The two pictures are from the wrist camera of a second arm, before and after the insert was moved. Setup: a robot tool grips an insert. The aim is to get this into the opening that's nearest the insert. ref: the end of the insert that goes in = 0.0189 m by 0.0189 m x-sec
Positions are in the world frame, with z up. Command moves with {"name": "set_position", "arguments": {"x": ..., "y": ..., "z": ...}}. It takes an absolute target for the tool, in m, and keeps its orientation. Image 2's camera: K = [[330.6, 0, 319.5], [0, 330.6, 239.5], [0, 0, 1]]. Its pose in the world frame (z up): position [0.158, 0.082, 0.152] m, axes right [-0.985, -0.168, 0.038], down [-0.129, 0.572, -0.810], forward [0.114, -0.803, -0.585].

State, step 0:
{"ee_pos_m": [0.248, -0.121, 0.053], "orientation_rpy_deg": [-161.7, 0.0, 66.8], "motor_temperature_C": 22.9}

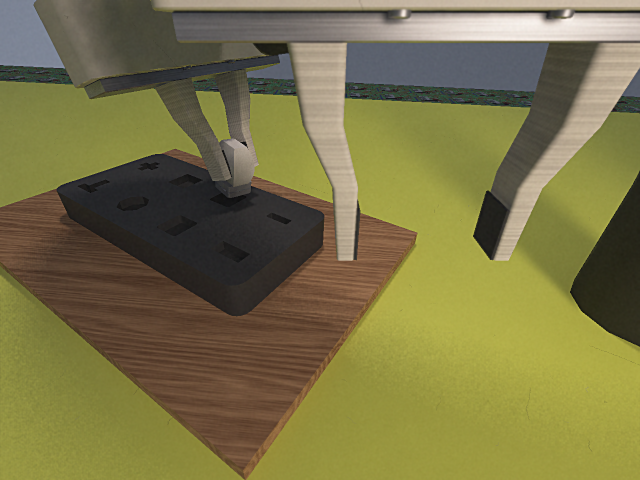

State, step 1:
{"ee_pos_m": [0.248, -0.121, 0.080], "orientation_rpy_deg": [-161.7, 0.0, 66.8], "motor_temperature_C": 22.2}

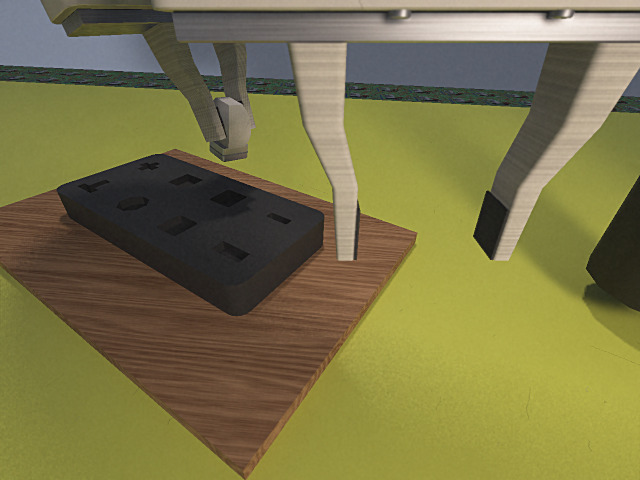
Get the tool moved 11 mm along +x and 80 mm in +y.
{"name": "set_position", "arguments": {"x": 0.259, "y": -0.041, "z": 0.080}}
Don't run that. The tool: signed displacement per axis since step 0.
[0.000, 0.000, 0.027]
